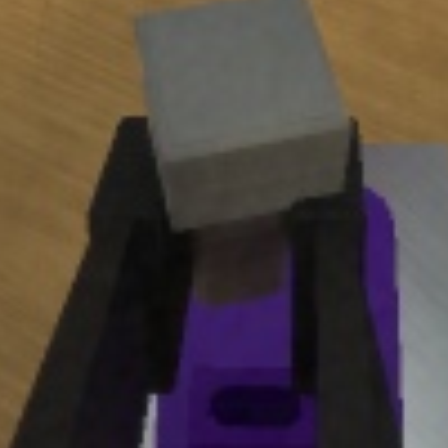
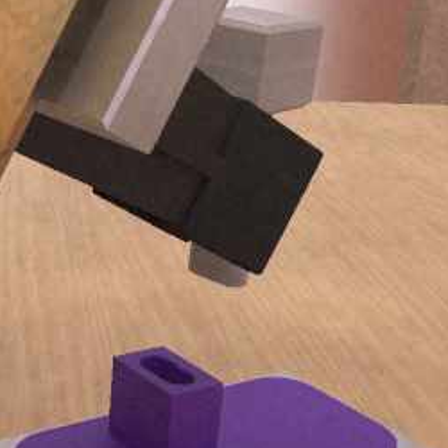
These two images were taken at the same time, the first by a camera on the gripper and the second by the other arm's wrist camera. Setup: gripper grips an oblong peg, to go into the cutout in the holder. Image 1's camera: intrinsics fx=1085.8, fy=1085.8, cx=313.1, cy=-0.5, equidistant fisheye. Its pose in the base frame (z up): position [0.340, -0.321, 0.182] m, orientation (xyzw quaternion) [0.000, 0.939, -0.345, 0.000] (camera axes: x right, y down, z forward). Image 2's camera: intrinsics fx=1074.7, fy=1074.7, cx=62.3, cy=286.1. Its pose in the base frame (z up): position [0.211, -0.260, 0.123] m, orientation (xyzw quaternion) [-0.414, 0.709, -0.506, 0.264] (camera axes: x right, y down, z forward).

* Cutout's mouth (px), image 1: (255, 405)
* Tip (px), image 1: (239, 284)
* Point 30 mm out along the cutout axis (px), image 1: (242, 315)
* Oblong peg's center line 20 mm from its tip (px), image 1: (238, 206)
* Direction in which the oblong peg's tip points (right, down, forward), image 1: [-0.05, 0.65, 0.76]
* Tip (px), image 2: (216, 277)
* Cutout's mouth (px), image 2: (167, 369)
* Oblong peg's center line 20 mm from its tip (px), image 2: (232, 169)
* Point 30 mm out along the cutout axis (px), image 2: (181, 206)
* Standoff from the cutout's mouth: 15.3 mm
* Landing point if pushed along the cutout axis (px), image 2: (209, 355)
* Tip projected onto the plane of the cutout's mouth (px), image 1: (245, 332)

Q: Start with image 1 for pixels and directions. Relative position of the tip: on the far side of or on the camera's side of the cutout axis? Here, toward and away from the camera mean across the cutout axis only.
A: Far side

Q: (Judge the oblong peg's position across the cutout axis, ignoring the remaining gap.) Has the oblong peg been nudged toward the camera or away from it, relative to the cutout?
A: Away from it

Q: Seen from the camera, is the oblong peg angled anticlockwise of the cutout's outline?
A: Yes

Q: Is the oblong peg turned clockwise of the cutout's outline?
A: No.

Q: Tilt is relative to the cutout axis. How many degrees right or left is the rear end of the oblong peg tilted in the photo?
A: 3° right.

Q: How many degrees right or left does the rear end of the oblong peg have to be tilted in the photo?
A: 3° left.

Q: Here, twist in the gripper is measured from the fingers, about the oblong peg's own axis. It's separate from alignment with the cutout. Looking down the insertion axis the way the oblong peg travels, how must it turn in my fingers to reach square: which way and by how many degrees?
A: Clockwise, 15 degrees

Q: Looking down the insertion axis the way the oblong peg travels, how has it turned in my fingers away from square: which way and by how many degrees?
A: Counterclockwise, 15 degrees

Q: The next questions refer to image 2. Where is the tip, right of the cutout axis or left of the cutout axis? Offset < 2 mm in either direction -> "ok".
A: Right
